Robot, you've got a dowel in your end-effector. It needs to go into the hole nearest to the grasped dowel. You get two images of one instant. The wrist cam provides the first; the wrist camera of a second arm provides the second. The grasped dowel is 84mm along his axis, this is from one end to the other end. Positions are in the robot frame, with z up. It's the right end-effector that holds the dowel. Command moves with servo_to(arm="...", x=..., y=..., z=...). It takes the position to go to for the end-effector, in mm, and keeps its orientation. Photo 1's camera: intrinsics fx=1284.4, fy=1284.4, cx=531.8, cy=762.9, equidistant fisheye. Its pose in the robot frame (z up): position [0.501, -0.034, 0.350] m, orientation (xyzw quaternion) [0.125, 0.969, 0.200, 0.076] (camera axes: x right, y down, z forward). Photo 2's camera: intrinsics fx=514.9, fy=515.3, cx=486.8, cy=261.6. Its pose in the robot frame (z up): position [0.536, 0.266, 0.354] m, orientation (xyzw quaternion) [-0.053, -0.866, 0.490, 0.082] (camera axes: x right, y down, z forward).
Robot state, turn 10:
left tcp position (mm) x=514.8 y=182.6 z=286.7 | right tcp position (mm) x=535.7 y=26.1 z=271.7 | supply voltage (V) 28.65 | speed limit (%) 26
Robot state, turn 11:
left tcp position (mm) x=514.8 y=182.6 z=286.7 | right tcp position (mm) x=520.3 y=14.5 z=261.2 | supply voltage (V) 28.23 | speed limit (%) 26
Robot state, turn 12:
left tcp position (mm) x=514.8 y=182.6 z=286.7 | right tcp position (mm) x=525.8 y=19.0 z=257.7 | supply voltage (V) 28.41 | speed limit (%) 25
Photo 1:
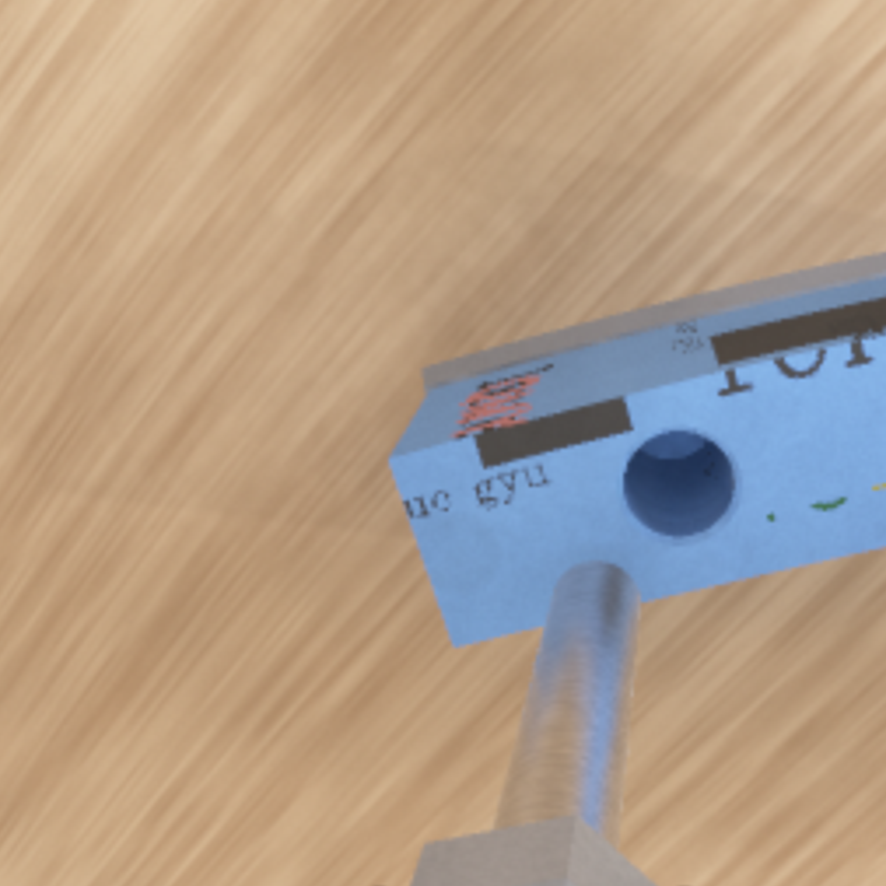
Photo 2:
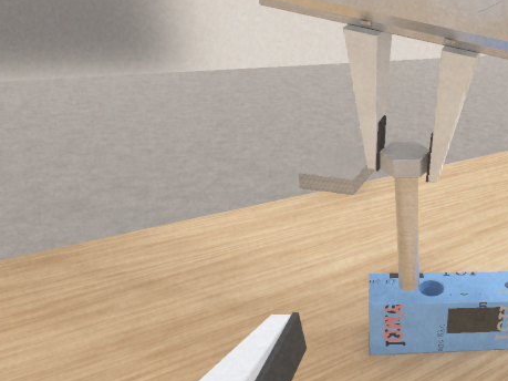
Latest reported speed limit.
25%
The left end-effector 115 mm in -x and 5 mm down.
servo_to(arm="left", x=399.8, y=182.6, z=281.7)
